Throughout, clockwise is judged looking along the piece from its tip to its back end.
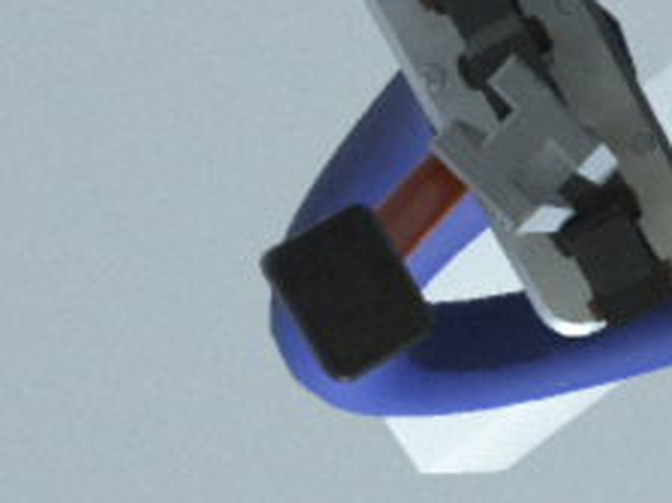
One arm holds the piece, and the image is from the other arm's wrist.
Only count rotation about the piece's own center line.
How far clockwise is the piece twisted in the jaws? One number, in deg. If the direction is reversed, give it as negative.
-17
